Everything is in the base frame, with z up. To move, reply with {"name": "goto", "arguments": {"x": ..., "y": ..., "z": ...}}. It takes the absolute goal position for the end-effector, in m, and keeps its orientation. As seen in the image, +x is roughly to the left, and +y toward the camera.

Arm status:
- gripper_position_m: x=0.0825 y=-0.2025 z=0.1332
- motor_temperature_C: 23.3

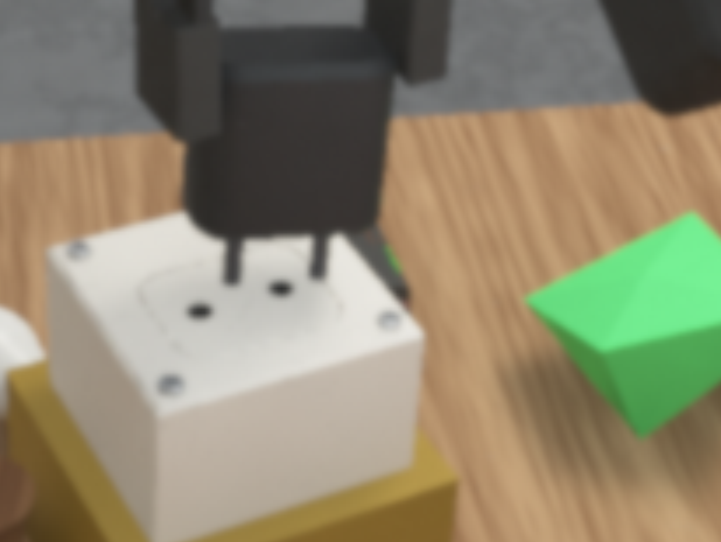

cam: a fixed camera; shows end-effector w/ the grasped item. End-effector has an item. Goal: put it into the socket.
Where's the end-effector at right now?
x=0.0825 y=-0.2025 z=0.1332

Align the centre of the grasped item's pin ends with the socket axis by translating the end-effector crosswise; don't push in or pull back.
{"name": "goto", "arguments": {"x": 0.0896, "y": -0.1986, "z": 0.1332}}
